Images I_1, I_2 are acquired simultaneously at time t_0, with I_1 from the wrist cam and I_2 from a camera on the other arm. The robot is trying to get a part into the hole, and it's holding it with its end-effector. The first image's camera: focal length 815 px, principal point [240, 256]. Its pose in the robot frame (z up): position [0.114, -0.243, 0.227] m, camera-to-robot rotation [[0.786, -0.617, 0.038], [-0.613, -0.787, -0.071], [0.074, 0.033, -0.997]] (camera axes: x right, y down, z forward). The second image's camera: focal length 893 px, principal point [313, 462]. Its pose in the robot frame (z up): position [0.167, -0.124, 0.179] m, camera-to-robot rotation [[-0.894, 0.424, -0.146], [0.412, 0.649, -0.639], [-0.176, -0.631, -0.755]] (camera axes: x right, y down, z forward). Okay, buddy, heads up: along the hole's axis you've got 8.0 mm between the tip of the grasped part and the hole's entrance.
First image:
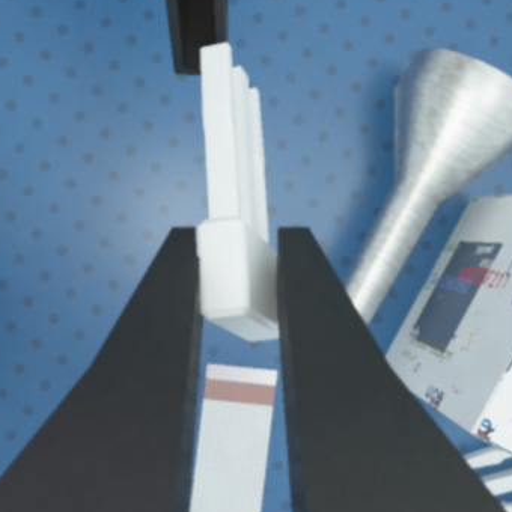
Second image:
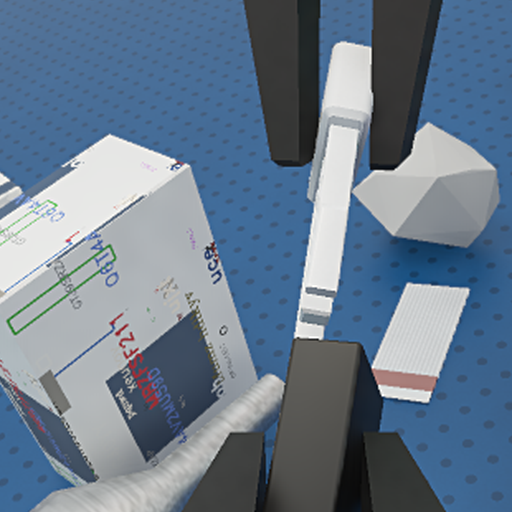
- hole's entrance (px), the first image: [197, 31]
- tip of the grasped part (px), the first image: [231, 71]
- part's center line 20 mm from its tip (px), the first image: [238, 183]
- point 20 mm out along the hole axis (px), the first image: [195, 131]
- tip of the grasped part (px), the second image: [314, 319]
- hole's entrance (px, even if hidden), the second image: [342, 370]
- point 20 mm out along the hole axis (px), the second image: [362, 249]
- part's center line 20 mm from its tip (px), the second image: [329, 211]
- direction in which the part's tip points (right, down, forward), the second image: [-0.13, 0.93, -0.35]
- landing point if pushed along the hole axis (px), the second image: [305, 368]
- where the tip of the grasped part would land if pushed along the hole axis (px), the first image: [231, 33]
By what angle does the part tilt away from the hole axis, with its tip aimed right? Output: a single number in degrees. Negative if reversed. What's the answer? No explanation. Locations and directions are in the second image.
+1.6
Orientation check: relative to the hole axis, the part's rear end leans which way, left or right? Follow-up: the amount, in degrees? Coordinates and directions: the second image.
1.6° left
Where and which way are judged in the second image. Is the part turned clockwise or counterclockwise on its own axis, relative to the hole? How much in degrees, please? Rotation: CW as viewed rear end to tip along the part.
17.1° counterclockwise
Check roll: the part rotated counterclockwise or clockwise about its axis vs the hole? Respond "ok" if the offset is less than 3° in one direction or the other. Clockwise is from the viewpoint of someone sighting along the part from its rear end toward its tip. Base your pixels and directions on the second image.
counterclockwise
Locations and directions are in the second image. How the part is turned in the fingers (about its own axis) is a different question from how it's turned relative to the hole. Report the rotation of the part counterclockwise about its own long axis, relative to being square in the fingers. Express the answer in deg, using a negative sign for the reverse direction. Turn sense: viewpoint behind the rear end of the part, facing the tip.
+16.9
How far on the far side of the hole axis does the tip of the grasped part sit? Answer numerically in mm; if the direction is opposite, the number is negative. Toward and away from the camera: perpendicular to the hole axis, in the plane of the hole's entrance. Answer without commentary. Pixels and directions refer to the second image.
+1.9
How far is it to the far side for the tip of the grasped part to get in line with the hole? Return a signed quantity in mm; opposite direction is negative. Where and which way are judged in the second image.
-1.9
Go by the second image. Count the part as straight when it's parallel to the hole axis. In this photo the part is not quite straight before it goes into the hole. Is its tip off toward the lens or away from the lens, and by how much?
Toward the lens, 8.1°
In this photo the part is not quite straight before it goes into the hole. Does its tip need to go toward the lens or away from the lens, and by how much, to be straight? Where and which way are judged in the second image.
Away from the lens, 8.1°
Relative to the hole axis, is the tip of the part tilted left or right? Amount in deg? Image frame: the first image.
3.7° left
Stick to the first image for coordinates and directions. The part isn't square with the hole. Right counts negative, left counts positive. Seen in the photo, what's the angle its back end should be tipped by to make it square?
3.7°
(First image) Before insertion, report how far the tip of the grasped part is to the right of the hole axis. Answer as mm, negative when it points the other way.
+5.8
